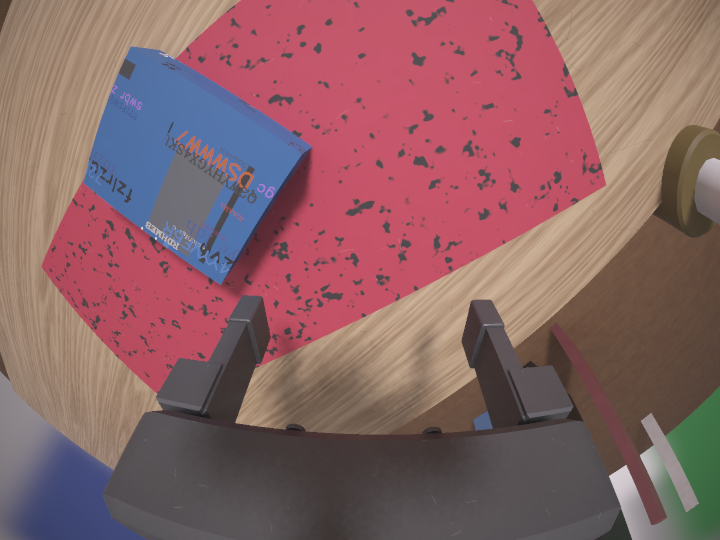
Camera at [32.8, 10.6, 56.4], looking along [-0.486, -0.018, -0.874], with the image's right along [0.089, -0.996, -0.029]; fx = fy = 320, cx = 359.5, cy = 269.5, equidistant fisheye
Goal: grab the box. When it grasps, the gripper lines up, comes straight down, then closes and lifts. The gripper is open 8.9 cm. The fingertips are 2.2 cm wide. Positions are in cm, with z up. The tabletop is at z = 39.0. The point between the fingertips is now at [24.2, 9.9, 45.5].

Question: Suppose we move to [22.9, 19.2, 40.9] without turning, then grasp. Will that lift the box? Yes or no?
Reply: No

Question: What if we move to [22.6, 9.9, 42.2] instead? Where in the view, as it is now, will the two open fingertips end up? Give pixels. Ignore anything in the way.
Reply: [284, 303] and [444, 307]

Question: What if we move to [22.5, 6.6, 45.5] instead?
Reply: [337, 353] and [514, 350]
